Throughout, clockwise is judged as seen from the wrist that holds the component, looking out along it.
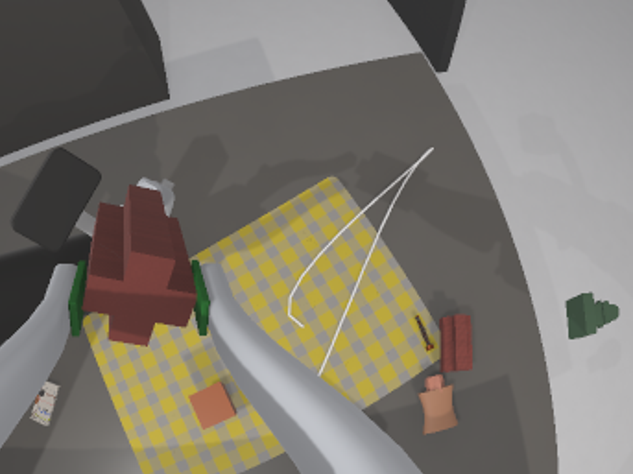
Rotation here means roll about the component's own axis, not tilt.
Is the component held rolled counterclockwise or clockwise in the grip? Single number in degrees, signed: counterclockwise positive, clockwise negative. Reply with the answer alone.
-14
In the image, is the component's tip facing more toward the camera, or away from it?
away
